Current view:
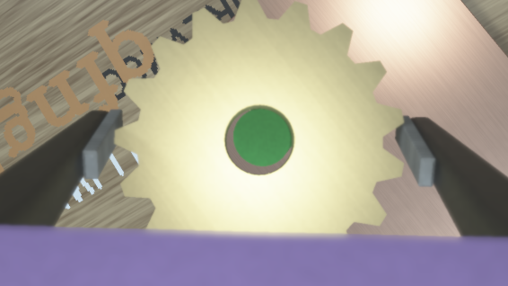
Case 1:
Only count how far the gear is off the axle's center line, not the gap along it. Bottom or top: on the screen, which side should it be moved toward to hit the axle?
bottom
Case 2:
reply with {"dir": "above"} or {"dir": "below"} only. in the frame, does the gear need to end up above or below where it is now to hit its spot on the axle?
{"dir": "below"}
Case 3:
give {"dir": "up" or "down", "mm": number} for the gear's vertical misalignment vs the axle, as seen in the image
{"dir": "up", "mm": 2}
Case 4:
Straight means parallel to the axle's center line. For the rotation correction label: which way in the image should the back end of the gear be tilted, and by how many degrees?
Left, 11°
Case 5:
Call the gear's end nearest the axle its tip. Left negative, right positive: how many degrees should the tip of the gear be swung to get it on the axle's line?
11°
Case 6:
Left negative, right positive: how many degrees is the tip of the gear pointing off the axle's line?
-11°
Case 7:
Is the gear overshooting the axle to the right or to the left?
right
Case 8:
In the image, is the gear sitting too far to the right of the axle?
Yes
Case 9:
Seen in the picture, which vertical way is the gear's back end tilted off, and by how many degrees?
Up, 13°
